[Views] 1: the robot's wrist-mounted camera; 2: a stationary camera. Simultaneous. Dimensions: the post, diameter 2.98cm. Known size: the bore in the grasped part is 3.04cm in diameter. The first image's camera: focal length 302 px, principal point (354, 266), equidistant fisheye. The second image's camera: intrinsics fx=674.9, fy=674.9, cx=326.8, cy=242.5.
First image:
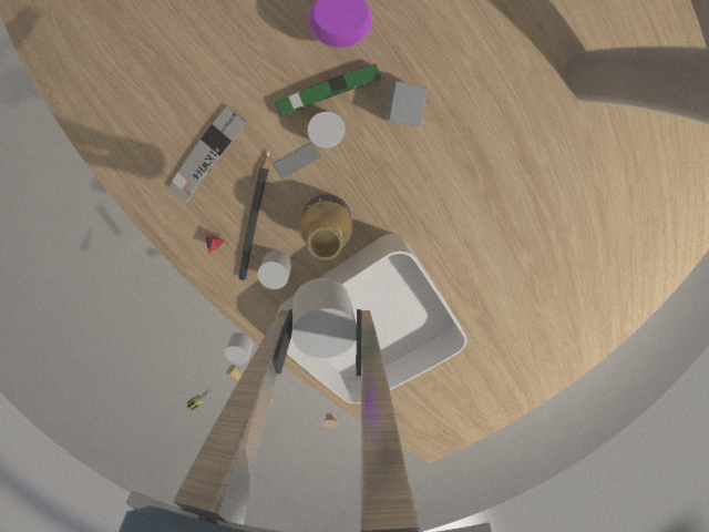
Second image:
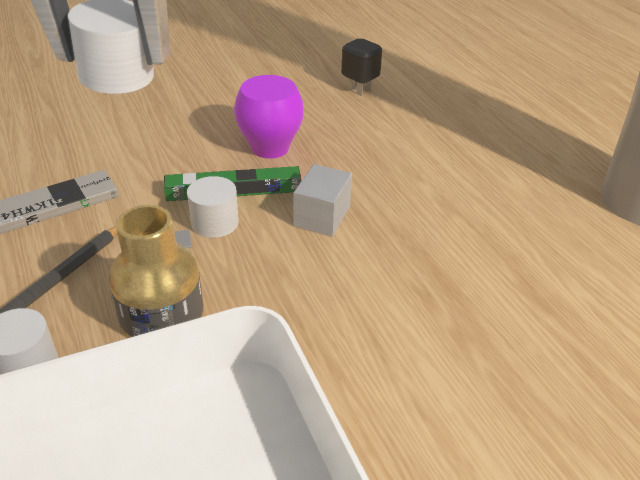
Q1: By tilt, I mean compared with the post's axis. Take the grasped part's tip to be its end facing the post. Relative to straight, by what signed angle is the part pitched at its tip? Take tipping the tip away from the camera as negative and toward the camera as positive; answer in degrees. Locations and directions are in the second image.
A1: -3°
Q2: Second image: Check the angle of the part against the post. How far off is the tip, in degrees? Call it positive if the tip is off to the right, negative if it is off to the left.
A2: -4°
